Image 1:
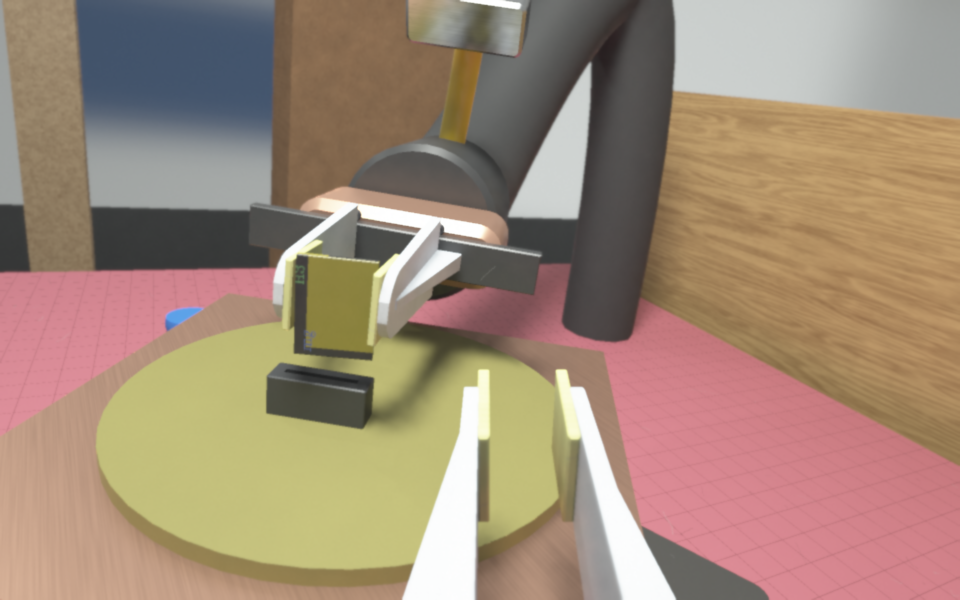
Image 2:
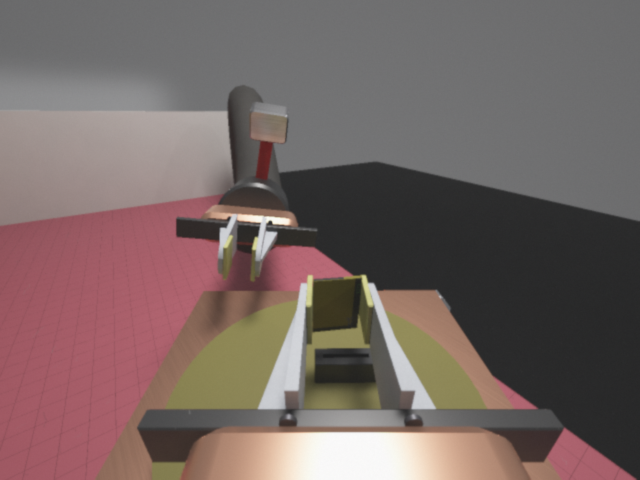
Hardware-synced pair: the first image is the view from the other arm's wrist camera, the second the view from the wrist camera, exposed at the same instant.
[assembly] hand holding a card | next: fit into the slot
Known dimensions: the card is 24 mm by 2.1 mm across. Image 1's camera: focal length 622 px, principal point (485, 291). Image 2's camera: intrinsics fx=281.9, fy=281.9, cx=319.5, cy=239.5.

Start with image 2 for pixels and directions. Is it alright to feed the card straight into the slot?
No. Roll the card 8° clockwise, as seen from its top. Move the card 6.8 mm right and 6.4 mm closer to the camera. Then slide it straight in.
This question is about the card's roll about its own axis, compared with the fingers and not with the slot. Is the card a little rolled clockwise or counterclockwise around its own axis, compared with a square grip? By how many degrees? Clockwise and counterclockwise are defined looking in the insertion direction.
9° counterclockwise
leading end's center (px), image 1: (333, 356)
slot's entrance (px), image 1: (321, 376)
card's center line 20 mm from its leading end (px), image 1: (336, 295)
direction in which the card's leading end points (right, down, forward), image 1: [-0.12, 0.94, 0.31]
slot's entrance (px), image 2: (346, 355)
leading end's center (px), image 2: (334, 329)
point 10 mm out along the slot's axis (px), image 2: (347, 341)
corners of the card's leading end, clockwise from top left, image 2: (312, 329), (356, 325), (357, 328), (312, 332)
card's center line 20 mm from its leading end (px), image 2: (336, 298)
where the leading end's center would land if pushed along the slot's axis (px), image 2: (333, 345)
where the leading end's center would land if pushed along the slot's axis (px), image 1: (331, 389)
